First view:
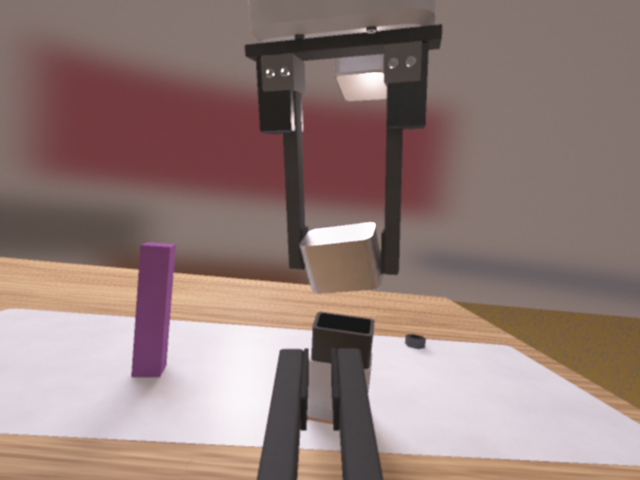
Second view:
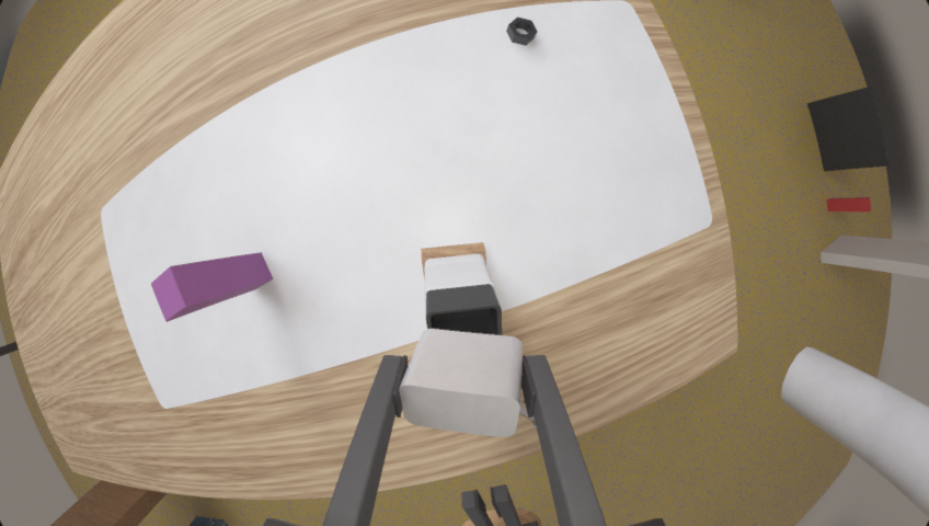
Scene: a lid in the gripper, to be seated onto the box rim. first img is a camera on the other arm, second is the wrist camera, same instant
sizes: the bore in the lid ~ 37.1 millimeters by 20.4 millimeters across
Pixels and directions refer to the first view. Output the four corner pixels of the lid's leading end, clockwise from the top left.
(320, 274), (384, 268), (380, 289), (310, 294)
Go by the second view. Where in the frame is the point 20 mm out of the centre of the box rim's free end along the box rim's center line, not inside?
(469, 351)
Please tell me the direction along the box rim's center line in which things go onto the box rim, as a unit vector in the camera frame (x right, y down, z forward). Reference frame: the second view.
[-0.10, -0.38, 0.92]
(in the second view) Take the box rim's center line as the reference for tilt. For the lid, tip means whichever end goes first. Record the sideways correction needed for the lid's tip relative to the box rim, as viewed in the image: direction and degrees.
Left, 15.4°
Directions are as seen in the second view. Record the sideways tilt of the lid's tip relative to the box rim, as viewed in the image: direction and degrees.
Right, 15.4°
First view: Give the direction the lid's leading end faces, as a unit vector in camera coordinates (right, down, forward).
[0.22, 0.91, 0.35]
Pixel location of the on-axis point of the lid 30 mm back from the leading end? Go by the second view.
(458, 413)
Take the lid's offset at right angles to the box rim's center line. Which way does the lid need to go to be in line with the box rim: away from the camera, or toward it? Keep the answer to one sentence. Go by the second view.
It needs to go away from the camera.
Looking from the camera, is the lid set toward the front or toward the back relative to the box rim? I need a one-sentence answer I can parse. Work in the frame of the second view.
It is set toward the front.
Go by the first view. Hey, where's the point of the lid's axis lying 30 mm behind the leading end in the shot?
(337, 234)
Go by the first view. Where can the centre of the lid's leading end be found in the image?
(348, 281)
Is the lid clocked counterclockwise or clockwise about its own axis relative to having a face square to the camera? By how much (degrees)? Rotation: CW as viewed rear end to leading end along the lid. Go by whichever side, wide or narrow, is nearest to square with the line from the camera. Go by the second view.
counterclockwise, 8.2°
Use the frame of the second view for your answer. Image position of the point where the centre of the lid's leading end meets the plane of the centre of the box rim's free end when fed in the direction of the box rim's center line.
(464, 321)
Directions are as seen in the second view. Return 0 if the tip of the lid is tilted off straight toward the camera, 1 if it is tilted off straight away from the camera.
0
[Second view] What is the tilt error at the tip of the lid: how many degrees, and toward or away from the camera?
3.4° toward the camera
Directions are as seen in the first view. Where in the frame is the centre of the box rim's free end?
(344, 323)
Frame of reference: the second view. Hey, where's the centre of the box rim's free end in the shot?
(464, 326)
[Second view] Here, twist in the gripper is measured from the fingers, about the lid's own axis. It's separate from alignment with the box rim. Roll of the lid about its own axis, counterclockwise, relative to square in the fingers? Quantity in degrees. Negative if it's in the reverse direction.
0.3
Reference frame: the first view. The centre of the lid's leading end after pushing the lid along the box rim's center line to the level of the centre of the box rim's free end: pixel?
(345, 320)
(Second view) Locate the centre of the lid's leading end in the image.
(471, 354)
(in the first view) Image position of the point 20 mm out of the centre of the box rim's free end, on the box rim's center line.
(346, 293)
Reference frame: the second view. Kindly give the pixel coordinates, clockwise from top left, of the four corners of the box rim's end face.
(424, 313), (501, 304), (502, 338), (429, 346)
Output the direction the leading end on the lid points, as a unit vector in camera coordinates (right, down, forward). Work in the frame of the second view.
[0.16, -0.46, 0.87]
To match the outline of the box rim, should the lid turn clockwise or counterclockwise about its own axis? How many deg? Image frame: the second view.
counterclockwise, 4.1°
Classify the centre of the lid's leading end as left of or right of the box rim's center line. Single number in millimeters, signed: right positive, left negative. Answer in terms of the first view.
0.5
